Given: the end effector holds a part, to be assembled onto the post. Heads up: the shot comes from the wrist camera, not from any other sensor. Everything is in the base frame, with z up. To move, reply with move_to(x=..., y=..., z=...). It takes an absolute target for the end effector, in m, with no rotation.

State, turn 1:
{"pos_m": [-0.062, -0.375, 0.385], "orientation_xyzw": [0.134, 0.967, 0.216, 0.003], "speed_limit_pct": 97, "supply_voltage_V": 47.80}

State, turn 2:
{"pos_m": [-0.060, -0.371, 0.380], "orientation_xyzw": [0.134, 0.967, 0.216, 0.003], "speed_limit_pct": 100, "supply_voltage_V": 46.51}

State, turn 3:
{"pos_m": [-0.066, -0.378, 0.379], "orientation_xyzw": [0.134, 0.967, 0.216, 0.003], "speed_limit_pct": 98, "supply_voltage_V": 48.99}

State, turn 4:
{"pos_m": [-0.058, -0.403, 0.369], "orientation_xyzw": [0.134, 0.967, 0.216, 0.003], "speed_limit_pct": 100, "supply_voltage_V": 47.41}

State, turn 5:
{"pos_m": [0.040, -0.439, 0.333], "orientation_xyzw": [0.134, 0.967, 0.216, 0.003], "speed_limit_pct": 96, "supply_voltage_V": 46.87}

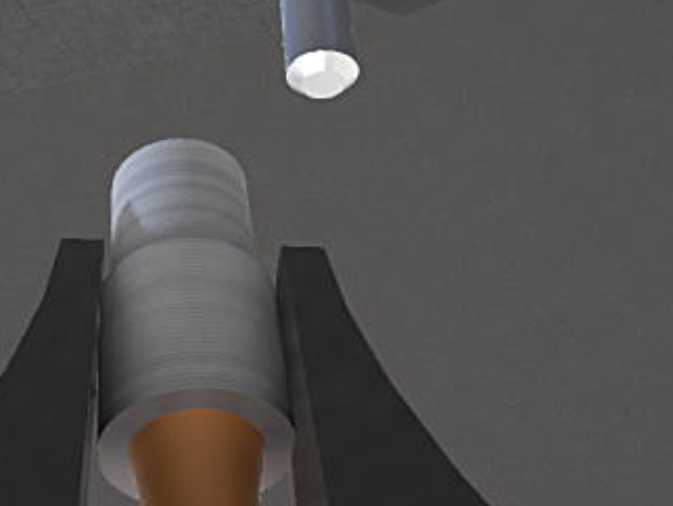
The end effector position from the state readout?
[0.040, -0.439, 0.333]
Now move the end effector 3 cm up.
move_to(x=0.040, y=-0.439, z=0.363)
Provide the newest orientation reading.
[0.134, 0.967, 0.216, 0.003]
